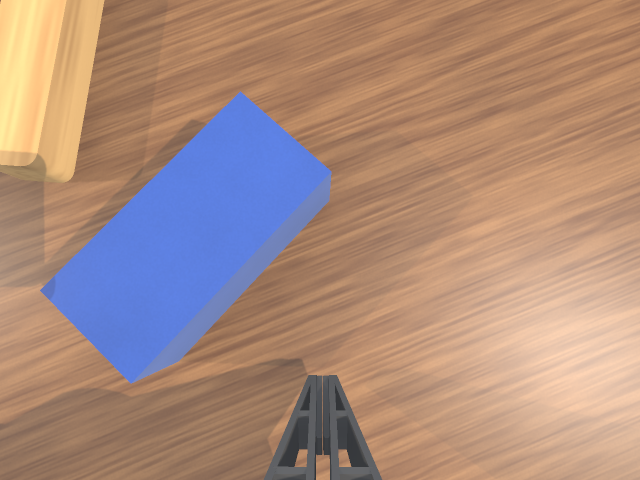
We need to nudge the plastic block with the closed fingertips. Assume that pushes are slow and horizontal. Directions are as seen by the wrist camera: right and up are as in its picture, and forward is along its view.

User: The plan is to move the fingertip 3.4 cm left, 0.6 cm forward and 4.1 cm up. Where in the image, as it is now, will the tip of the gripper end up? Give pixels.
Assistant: (222, 255)

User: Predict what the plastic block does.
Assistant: It slides along with almost no turn.
